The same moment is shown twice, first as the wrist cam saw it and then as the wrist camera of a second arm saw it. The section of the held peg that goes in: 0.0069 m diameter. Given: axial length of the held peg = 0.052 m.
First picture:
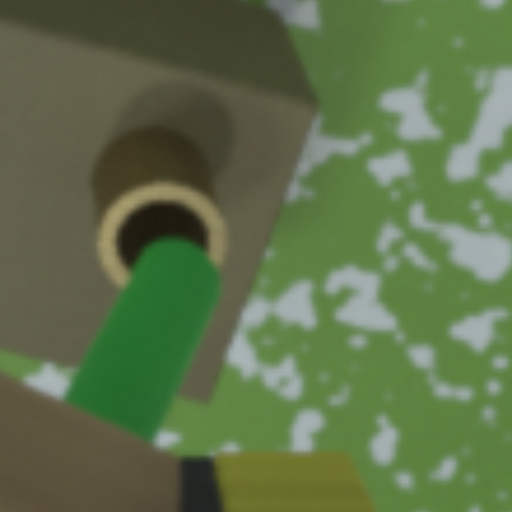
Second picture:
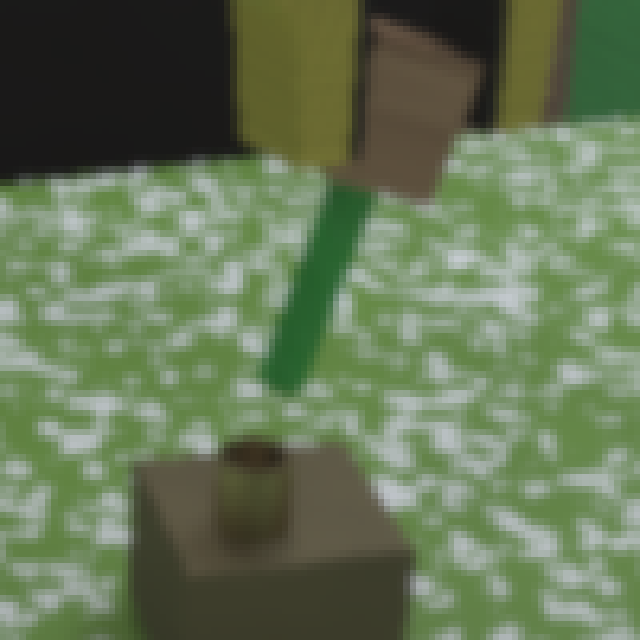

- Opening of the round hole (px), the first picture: (162, 242)
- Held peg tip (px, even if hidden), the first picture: (181, 273)
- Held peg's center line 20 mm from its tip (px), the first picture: (112, 412)
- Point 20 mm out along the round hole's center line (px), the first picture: (186, 374)
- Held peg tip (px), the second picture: (277, 388)
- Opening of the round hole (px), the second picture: (256, 454)
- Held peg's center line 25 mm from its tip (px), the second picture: (341, 221)
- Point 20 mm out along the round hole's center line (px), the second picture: (265, 328)
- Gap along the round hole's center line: 12.8 mm
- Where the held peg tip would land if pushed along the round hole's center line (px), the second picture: (271, 468)
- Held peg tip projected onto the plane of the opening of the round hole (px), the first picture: (166, 196)
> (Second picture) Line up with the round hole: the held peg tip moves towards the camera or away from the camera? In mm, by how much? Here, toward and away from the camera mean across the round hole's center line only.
3.7 mm away
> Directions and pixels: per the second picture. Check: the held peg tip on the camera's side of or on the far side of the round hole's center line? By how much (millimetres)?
3.7 mm to the camera's side
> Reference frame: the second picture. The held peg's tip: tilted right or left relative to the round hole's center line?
Left
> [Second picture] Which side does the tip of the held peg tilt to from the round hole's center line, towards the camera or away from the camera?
Towards
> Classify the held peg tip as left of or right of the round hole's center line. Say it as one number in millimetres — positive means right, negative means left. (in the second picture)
2.3
